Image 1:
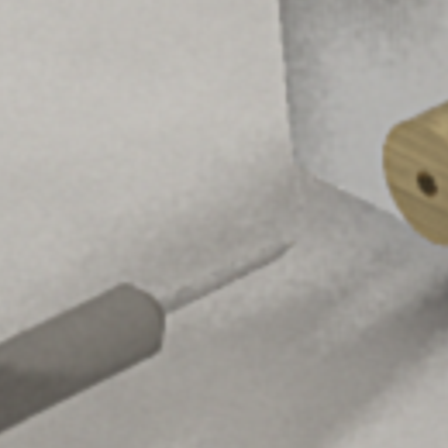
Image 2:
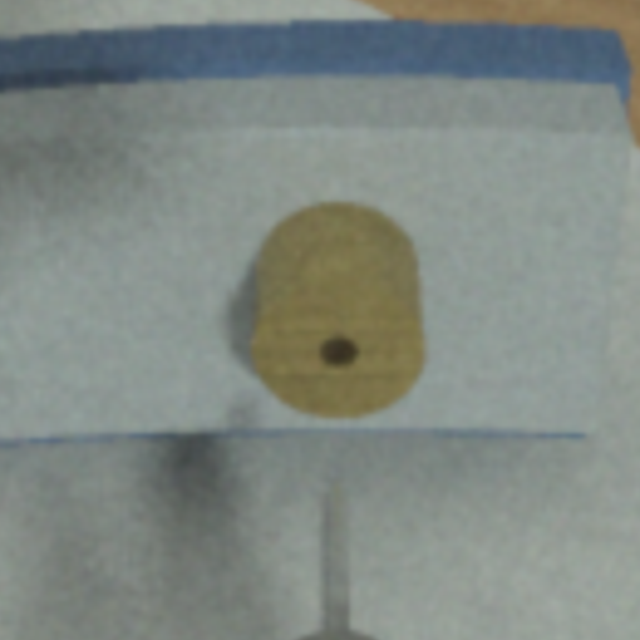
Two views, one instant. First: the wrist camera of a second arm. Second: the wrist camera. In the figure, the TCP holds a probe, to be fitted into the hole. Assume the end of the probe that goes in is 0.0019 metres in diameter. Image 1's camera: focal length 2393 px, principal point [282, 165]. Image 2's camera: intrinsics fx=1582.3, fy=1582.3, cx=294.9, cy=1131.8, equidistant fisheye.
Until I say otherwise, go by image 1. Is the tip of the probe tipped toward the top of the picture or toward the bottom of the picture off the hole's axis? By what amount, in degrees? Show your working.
Tip at [294, 242]
30 mm back along its center line: [72, 351]
If it were straight, that would be at [71, 351]
The difference has a component of 0.8 px toward the bottom of the picture
At about 9.69 px/mm, that's 0.8 / 9.69 = 0.1 mm
Its rear end leans asin(0.1 / 30) = 0° that way
Answer: 0°

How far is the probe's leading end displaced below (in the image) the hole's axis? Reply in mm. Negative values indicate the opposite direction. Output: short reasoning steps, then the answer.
Tip at [294, 242], hole at [426, 183]
Gap along the axis ≈ 19.3 mm
Pushed straight in, it lands at [424, 178]
Its miss has a component of 5.7 px toward the top of the picture
Scale that way ≈ 8.76 px/mm
Offset = 5.7 / 8.76 = 0.7 mm
Answer: -0.7
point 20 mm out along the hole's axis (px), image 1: [292, 249]
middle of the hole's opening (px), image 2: [338, 352]
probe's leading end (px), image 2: [334, 481]
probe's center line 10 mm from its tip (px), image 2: [335, 563]
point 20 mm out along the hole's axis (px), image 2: [340, 491]
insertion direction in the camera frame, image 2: [0.01, -0.89, 0.46]
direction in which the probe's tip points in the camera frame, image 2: [0.01, -0.89, 0.46]
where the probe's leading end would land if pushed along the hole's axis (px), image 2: [334, 348]
